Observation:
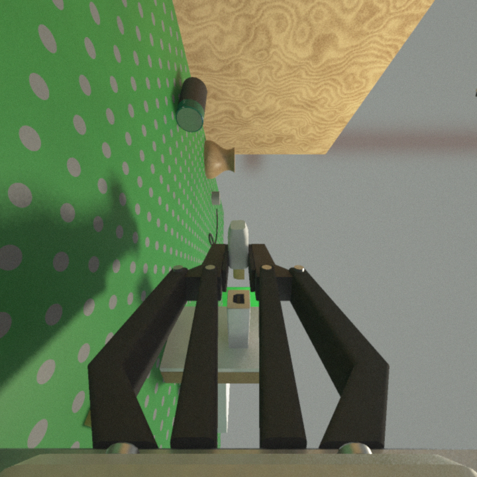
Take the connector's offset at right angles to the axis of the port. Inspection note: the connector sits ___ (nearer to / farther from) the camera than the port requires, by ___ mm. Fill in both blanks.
Farther from, 5.8 mm
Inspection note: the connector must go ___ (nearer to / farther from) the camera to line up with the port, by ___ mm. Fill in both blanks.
Nearer to, 5.8 mm
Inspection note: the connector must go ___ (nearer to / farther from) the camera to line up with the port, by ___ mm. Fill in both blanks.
Nearer to, 5.8 mm
